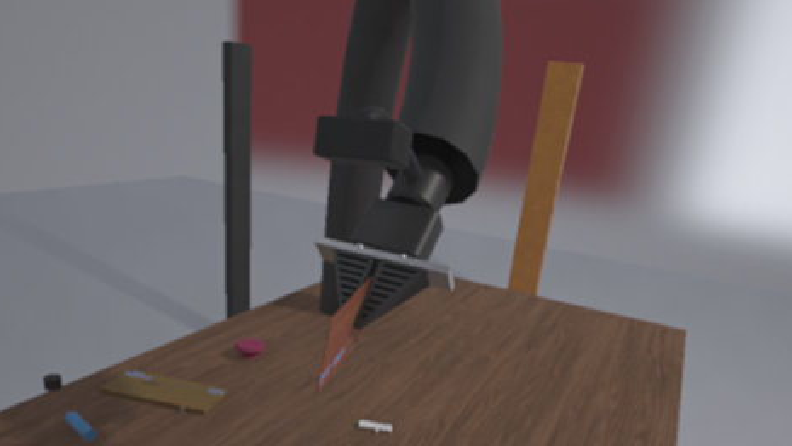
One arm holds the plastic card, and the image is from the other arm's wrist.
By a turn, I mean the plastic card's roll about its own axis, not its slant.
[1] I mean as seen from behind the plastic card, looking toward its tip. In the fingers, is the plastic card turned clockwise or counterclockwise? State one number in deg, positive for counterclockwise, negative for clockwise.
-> 9

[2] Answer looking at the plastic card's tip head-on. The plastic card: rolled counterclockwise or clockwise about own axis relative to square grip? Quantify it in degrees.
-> Clockwise, 9 degrees
